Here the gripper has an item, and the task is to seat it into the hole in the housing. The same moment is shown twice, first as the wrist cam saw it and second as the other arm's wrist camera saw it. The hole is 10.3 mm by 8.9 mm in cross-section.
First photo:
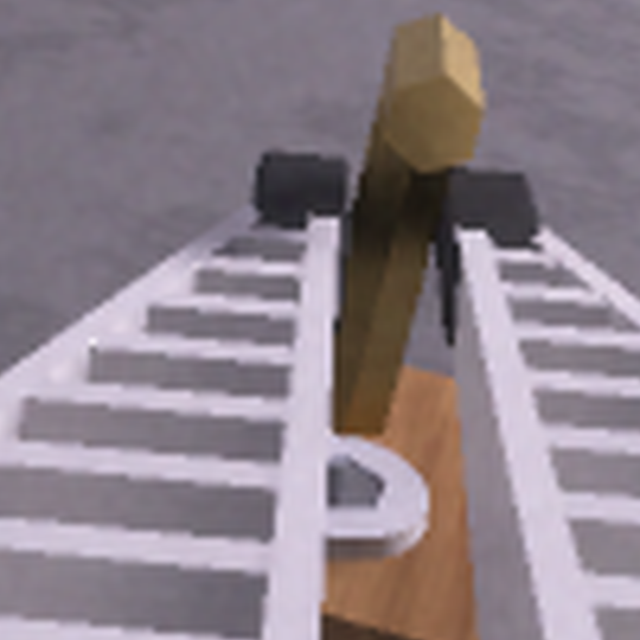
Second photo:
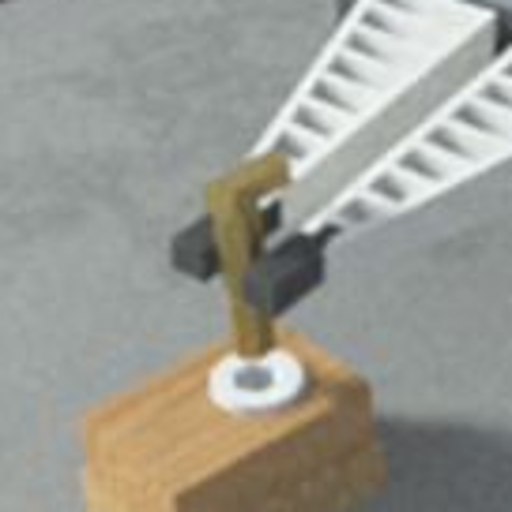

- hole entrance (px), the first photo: [334, 481]
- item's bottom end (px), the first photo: [342, 414]
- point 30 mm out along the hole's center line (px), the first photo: [375, 190]
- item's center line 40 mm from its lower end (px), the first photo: [438, 44]
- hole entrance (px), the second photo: [256, 377]
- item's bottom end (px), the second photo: [254, 351]
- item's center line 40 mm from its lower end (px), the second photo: [232, 176]
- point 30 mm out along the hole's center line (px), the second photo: [244, 260]
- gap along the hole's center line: 0.0069 m
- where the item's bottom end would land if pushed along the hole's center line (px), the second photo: [256, 377]
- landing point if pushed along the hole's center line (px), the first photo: [333, 481]
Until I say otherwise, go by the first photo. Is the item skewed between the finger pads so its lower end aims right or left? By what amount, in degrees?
left, 10°
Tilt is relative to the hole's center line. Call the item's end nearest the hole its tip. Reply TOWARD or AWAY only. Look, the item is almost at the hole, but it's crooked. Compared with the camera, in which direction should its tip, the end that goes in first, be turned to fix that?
TOWARD
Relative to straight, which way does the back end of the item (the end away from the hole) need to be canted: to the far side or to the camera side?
Far side
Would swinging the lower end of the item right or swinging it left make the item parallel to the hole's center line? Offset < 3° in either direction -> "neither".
right
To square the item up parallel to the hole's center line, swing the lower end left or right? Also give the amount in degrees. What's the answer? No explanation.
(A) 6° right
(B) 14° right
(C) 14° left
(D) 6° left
A
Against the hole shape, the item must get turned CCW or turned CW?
CW
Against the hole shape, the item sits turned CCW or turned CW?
CCW
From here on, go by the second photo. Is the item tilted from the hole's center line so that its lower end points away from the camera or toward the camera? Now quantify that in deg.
toward, 7°
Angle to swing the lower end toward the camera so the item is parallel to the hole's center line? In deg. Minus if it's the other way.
-7
